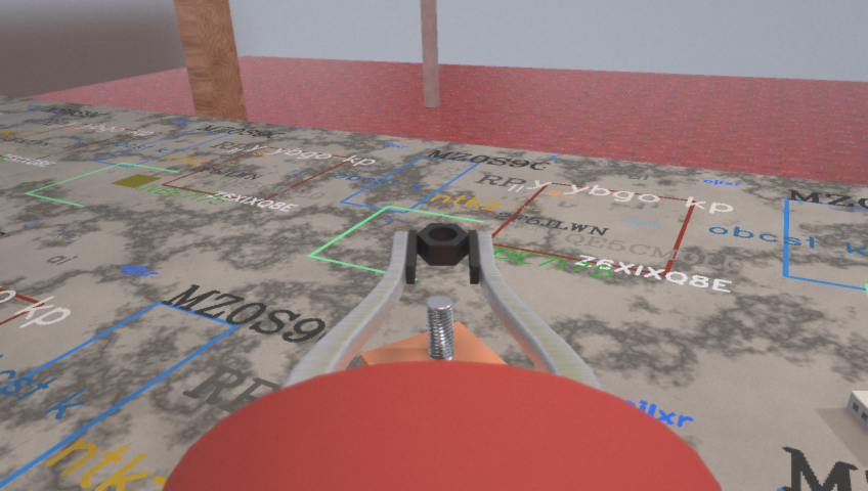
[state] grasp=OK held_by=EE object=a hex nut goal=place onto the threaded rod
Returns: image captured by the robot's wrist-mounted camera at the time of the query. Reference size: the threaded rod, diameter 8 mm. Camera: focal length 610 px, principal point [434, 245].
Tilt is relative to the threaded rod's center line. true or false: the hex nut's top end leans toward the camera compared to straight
true

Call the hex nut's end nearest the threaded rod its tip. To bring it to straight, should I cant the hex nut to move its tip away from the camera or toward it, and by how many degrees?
Tip toward the camera, 6.2°

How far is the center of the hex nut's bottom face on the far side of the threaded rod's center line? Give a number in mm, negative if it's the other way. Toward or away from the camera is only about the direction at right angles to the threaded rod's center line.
1

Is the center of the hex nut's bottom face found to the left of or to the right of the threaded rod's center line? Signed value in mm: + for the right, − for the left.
1

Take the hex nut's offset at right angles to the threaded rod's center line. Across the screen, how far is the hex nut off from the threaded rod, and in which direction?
1 mm to the right

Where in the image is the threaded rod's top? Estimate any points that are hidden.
[439, 301]

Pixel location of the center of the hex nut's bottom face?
[442, 254]

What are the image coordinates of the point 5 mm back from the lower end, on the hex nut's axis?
[442, 239]

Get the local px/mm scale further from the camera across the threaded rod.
1.7

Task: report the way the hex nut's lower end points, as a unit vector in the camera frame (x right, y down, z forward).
[0.00, 0.86, 0.51]

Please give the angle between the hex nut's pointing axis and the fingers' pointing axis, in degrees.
90.0

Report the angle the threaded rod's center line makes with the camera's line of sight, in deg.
60.1

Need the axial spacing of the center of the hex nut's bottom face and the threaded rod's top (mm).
15

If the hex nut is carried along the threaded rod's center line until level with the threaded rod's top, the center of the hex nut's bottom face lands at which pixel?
[444, 300]
